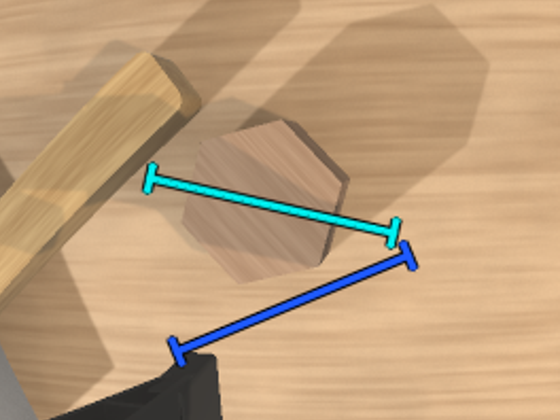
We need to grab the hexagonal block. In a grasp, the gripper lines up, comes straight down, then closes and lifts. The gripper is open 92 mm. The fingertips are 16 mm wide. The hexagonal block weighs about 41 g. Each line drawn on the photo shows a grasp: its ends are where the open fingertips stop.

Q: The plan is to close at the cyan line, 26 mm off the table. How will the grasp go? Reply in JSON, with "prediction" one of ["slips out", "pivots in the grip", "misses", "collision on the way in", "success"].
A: {"prediction": "success"}
